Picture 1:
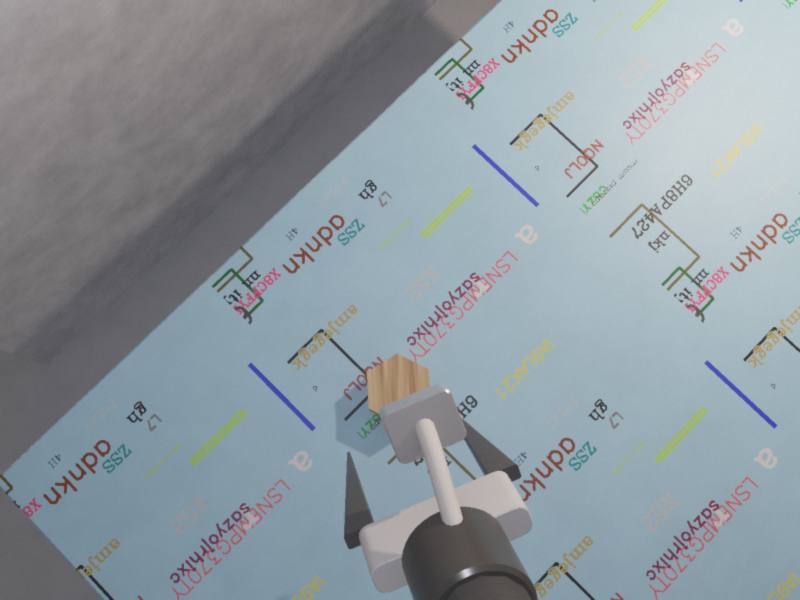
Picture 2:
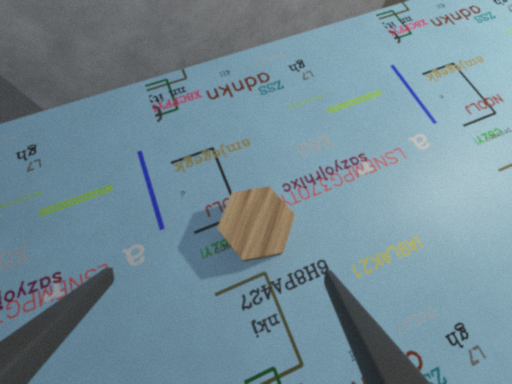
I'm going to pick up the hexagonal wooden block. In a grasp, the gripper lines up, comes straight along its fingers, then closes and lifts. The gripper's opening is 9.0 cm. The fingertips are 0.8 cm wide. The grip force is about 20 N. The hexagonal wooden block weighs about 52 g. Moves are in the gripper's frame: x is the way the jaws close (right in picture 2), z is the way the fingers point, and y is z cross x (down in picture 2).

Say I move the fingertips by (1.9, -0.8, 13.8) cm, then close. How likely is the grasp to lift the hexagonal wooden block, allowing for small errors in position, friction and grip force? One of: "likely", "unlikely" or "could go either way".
unlikely

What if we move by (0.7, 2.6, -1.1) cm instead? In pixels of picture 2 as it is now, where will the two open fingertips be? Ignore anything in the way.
(125, 343) and (342, 345)

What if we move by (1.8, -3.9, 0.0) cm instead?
(145, 186) and (379, 189)
